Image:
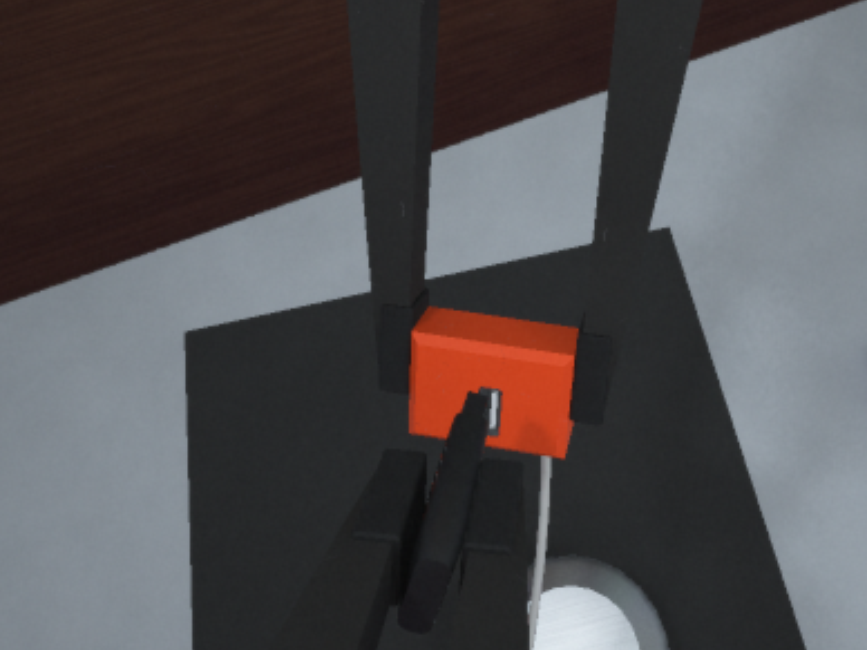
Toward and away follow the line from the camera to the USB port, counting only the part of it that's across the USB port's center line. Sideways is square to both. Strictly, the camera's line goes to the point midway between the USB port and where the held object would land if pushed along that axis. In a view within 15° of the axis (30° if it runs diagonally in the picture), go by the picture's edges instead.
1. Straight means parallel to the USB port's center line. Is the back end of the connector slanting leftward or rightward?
It slants rightward.
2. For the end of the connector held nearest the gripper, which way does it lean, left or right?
right
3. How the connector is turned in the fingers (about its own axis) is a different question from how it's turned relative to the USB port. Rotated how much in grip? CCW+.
-14°
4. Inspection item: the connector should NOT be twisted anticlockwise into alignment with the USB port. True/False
False
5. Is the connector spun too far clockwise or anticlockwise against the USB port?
clockwise
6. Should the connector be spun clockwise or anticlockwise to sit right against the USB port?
anticlockwise
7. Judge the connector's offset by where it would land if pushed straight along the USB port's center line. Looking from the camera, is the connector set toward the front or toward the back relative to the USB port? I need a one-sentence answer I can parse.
It is set toward the front.
